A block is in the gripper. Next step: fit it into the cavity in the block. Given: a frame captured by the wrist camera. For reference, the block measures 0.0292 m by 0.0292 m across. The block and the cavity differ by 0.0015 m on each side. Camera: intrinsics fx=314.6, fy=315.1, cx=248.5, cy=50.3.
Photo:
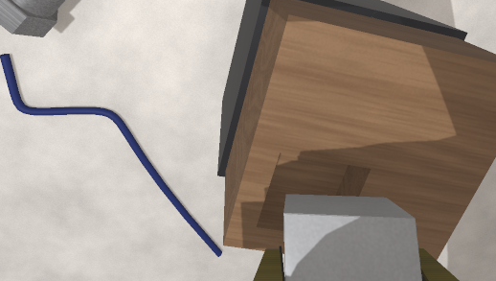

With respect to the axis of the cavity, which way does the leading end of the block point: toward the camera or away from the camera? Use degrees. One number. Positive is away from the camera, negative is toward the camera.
+35

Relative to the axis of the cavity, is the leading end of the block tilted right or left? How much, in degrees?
0 degrees

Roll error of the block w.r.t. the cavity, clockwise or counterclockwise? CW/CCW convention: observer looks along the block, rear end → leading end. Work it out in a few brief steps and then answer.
Across its leading end, its midline runs from [287, 247] to [391, 253]
Matched to the cavity, that would run from [288, 233] to [390, 268]
So it's rolled about 15° counterclockwise
Answer: counterclockwise

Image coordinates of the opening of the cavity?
[311, 198]

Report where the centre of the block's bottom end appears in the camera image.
[338, 250]

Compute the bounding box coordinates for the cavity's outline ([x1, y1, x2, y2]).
[256, 152, 370, 239]

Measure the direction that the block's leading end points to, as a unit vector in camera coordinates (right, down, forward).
[0.14, 0.24, 0.96]

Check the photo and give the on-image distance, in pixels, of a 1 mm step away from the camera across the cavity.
2.3

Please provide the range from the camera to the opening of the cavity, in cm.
12.3 cm

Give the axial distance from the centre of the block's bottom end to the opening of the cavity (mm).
19.9 mm

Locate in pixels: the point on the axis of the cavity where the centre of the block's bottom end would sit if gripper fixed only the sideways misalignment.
[328, 251]

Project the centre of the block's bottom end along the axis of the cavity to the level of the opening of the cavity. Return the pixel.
[320, 197]
